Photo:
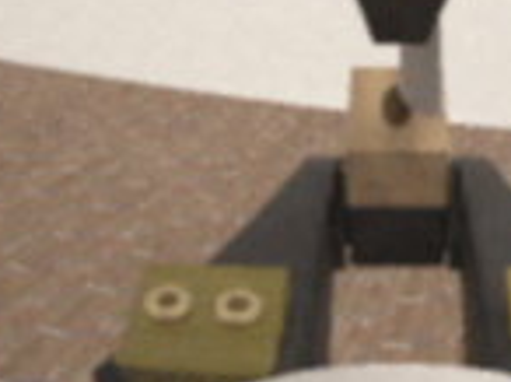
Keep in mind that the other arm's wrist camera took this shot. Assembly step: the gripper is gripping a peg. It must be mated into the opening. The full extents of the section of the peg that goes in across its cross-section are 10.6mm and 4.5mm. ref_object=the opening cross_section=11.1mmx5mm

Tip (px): (420, 100)
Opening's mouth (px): (397, 105)
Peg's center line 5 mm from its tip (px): (420, 73)
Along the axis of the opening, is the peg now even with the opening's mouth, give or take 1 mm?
Yes
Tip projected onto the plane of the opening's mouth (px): (420, 103)
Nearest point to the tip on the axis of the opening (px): (397, 103)
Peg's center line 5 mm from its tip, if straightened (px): (421, 74)
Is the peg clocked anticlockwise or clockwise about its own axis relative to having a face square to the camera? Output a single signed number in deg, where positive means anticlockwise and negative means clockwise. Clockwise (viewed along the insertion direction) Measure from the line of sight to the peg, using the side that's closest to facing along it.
+29
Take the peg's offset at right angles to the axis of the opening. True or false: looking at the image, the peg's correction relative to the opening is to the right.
False
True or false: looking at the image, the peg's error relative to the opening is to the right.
True
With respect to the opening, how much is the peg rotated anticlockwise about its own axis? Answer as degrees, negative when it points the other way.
+29
